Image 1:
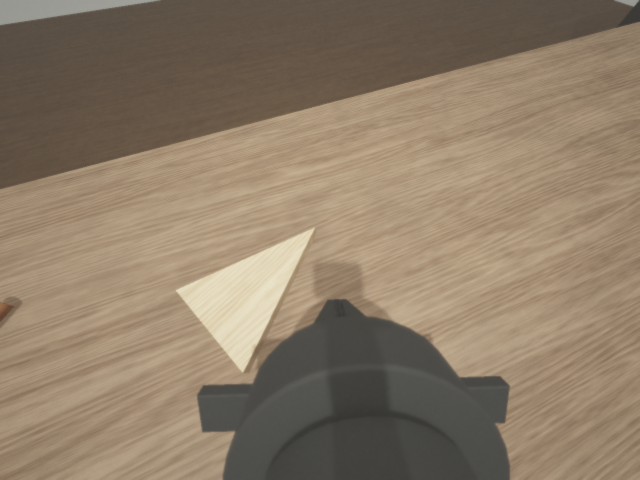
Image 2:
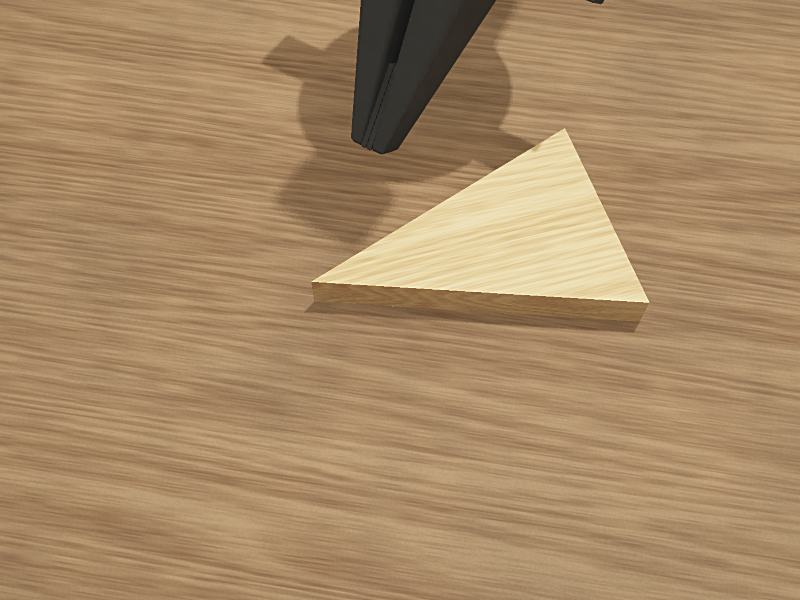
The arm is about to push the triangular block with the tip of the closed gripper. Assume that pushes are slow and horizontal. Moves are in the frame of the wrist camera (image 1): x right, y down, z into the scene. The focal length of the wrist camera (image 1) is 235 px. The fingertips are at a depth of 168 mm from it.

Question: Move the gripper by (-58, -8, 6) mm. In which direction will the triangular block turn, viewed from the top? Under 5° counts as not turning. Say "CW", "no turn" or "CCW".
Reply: no turn

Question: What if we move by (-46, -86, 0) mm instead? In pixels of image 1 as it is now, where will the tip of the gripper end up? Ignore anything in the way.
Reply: (272, 189)

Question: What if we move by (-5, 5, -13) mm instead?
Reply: (331, 321)

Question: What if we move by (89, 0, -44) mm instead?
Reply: (511, 333)

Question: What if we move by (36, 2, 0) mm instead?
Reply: (387, 310)

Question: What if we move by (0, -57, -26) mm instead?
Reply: (340, 226)

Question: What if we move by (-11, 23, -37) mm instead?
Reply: (322, 368)
